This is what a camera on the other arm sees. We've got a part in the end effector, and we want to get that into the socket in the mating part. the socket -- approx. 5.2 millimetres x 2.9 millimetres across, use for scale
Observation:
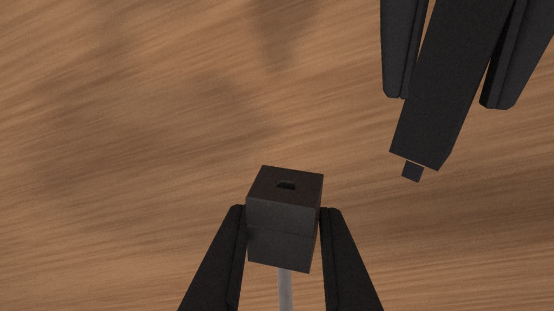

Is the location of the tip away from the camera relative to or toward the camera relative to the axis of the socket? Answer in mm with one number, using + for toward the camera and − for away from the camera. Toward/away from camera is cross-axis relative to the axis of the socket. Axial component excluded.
-12.3

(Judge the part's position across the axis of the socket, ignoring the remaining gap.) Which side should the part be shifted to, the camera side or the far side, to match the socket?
The camera side, 12.3 mm.

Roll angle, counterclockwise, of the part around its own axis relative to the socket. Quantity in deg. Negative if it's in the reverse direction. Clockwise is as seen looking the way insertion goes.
-24

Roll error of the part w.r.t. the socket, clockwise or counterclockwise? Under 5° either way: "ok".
clockwise

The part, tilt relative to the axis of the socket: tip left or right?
left

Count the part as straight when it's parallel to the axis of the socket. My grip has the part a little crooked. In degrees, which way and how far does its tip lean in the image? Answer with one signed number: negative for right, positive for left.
4°

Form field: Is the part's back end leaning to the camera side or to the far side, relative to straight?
The back end leans 3° to the far side.

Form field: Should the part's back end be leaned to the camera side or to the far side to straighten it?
The back end should be leaned 3° to the camera side.
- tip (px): (411, 177)
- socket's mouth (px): (286, 184)
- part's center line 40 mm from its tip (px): (468, 20)
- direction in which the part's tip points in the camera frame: [-0.10, 0.85, 0.51]
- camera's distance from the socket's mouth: 9.0 cm

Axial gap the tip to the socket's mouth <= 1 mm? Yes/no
yes
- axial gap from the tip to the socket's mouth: 0.3 mm
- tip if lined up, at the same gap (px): (286, 183)
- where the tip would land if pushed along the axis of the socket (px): (410, 178)
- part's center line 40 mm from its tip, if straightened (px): (455, 20)
